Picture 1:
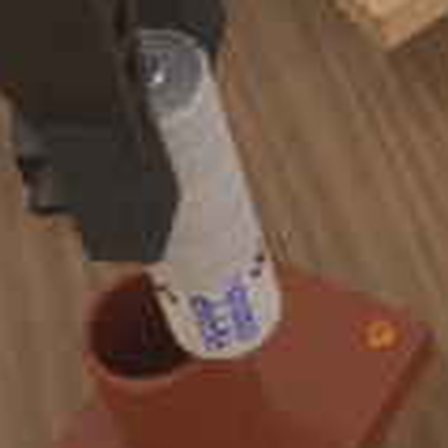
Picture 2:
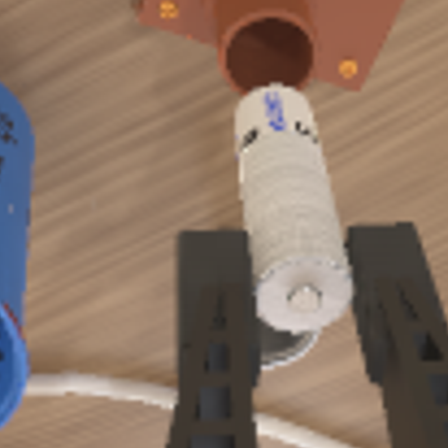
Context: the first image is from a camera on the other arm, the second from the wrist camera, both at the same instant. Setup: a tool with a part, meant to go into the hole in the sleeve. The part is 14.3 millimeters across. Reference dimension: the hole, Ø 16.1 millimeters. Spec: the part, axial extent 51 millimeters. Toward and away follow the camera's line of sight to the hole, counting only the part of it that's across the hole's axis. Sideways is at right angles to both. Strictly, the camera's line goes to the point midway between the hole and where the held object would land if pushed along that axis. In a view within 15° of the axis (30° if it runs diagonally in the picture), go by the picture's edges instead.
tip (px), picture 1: (226, 311)
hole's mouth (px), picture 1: (149, 324)
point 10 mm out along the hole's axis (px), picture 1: (133, 284)
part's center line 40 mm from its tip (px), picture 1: (162, 129)
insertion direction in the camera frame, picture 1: [0.06, 0.67, 0.74]
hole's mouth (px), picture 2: (269, 57)
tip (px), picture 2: (273, 118)
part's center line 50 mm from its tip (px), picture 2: (303, 296)
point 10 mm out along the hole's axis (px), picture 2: (274, 84)
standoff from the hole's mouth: 3.4 mm
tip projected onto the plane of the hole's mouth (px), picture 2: (271, 109)
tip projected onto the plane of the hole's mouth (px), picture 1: (231, 325)

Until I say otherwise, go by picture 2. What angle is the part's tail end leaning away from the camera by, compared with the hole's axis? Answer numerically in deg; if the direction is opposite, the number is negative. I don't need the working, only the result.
0

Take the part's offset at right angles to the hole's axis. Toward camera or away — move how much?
10.7 mm toward the camera.

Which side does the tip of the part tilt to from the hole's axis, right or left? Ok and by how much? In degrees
0°
